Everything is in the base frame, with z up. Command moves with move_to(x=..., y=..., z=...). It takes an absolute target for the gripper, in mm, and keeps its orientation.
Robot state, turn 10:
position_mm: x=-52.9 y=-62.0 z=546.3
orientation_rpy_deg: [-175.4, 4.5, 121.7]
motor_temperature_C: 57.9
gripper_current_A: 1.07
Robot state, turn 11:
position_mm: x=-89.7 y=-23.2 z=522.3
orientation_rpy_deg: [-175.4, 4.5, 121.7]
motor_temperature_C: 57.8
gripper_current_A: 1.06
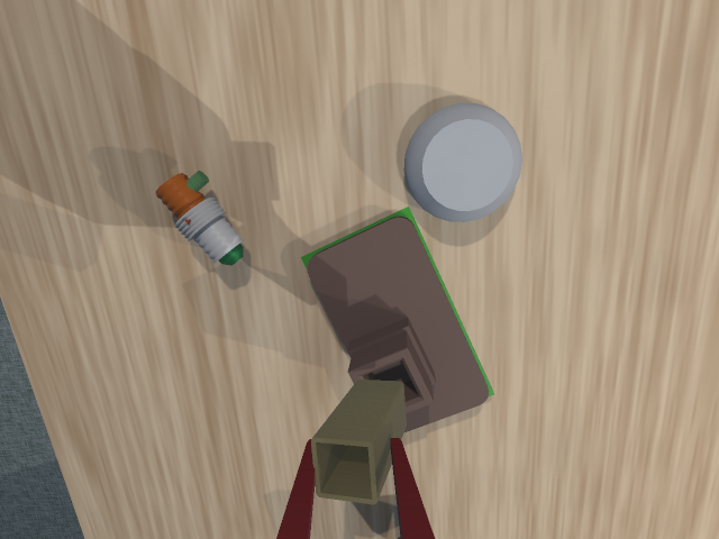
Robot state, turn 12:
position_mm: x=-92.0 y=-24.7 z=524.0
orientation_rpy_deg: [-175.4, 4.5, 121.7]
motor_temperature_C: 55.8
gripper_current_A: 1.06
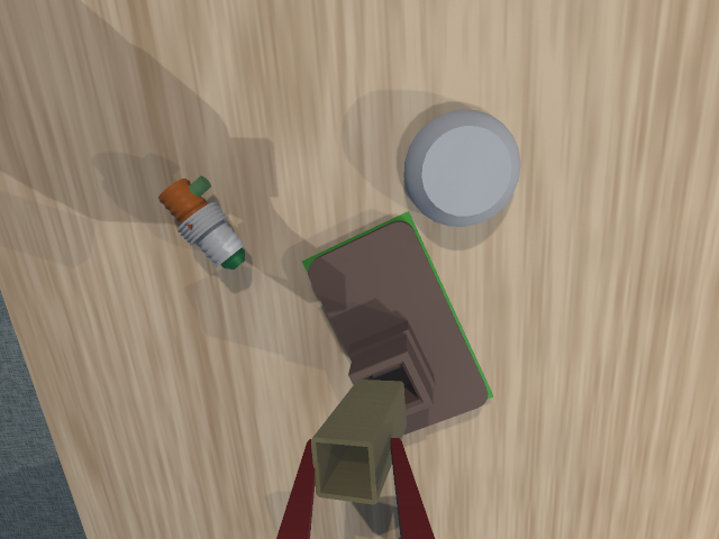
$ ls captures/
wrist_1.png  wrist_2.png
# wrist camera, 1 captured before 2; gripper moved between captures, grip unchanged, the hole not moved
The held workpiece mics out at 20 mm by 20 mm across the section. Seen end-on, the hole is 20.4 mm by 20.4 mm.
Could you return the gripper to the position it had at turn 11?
move_to(x=-89.7, y=-23.2, z=522.3)
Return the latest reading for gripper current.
1.06 A
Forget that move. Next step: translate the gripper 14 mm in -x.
move_to(x=-106.0, y=-24.7, z=524.0)
